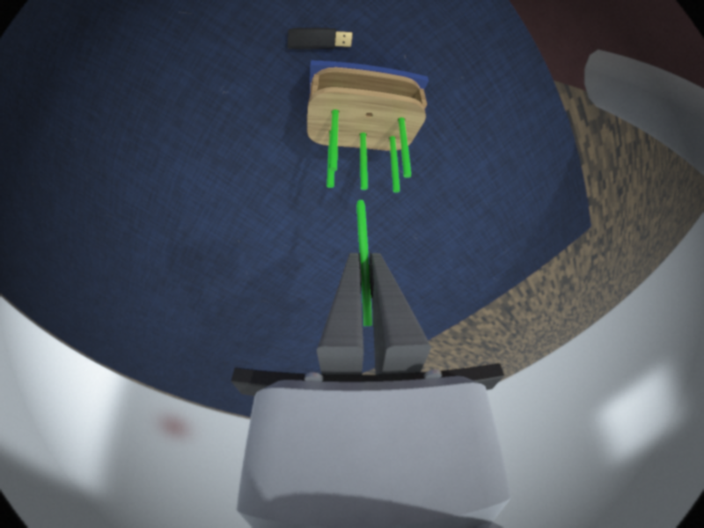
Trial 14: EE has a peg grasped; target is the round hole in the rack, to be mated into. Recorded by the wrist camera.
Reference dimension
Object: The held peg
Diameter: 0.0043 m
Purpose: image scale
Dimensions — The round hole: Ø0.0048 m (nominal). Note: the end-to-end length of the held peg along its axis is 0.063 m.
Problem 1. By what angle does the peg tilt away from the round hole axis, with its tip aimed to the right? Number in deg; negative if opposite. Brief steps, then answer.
Tip at (360, 201)
50 mm back along its center line: (366, 298)
If it were straight, that would be at (361, 299)
The difference has a component of 5.3 px to the right
At about 2.07 px/mm, that's 5.3 / 2.07 = 2.6 mm
Its back end leans asin(2.6 / 50) = 3° that way, so its tip points to the left
Final answer: -3

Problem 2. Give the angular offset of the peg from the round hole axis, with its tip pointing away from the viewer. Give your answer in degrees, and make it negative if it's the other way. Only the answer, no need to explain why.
-2

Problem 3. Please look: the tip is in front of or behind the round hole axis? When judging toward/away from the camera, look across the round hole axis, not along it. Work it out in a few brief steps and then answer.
Tip at (360, 201), round hole at (369, 115)
Gap along the axis ≈ 62.4 mm
Pushed straight in, it lands at (359, 112)
Its miss has a component of 3.5 px toward the viewer
Scale that way ≈ 1.02 px/mm
Offset = 3.5 / 1.02 = 3.4 mm
Final answer: in front

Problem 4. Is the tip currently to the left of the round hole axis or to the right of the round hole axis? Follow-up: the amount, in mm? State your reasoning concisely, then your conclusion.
Tip at (360, 201), round hole at (369, 115)
Gap along the axis ≈ 62.4 mm
Pushed straight in, it lands at (359, 112)
Its miss has a component of 9.9 px to the left
Scale that way ≈ 1.6 px/mm
Offset = 9.9 / 1.6 = 6.2 mm
Final answer: 6.2 mm left
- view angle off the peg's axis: 69°
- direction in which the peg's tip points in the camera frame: [-0.05, -0.99, 0.13]
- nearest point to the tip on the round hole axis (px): (372, 203)
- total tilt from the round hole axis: 3°
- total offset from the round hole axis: 7.1 mm
